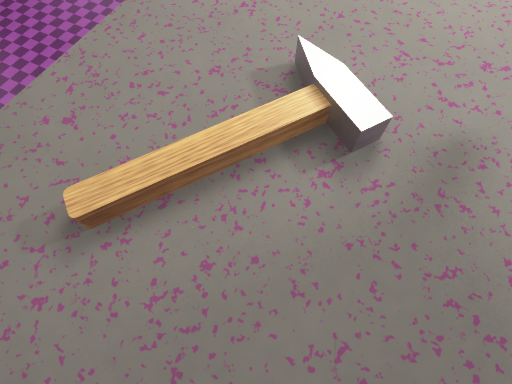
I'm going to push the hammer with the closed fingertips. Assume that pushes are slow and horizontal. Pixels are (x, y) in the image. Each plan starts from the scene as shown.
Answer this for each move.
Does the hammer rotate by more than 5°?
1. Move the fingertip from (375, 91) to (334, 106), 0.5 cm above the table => No
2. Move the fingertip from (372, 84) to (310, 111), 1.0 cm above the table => No
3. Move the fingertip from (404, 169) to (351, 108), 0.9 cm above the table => Yes
